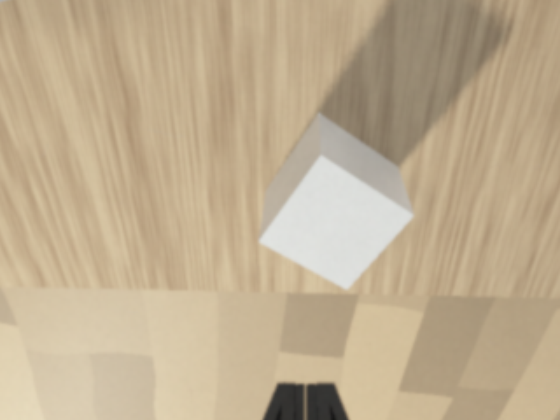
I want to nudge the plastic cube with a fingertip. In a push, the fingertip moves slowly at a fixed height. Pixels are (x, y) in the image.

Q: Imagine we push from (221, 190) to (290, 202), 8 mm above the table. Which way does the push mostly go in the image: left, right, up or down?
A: right

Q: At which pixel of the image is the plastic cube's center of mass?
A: (332, 201)

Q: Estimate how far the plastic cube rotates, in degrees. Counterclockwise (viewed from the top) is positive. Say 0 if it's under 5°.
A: 22
